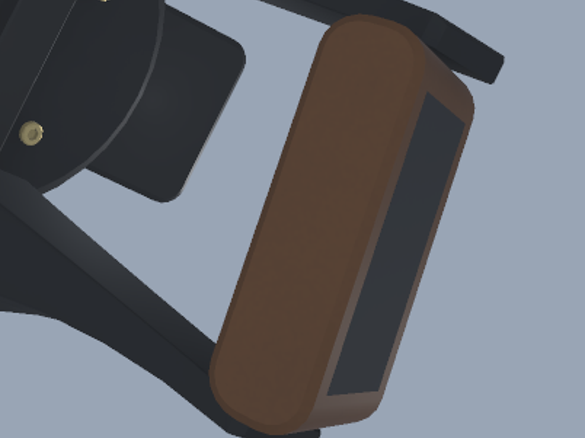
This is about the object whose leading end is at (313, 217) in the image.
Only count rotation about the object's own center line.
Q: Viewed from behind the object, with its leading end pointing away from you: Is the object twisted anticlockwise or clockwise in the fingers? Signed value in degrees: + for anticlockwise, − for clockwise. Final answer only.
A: -7.6
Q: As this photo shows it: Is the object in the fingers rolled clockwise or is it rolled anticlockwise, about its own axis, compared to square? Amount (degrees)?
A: anticlockwise, 7.6°
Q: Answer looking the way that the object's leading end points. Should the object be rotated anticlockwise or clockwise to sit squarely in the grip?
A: anticlockwise
